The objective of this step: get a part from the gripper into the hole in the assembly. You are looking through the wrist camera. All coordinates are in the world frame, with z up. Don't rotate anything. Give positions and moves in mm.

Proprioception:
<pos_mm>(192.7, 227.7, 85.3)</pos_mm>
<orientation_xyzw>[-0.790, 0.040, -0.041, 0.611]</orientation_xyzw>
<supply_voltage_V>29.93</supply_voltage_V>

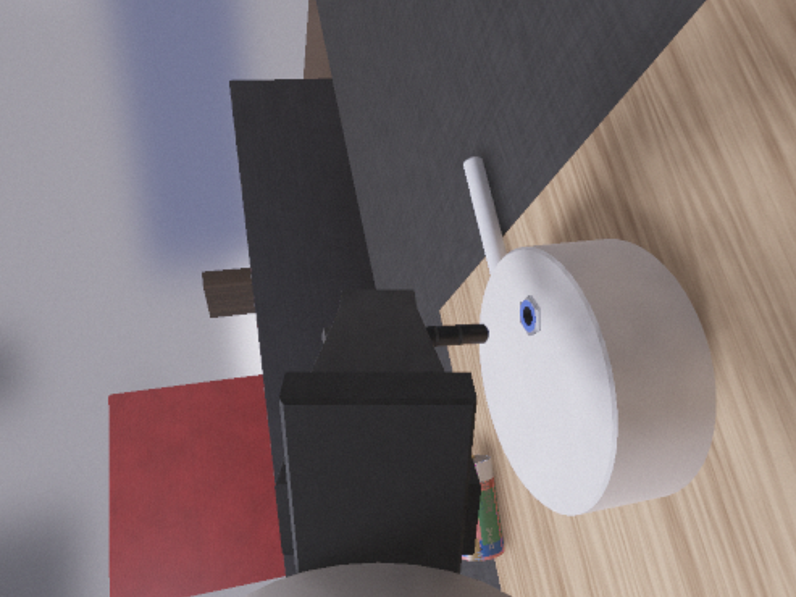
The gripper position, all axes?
(192.7, 227.7, 85.3)

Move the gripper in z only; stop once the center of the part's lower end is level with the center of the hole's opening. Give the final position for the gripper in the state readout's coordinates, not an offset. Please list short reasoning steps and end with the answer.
Now at (192.7, 227.7, 85.3)
Move by (0.0, 0.0, -18.3)
x: 192.7 + 0.0 = 192.7
y: 227.7 + 0.0 = 227.7
z: 85.3 - 18.3 = 67.0
Final answer: (192.7, 227.7, 67.0)

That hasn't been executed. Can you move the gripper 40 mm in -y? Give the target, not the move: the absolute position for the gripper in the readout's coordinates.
(192.7, 187.7, 85.3)
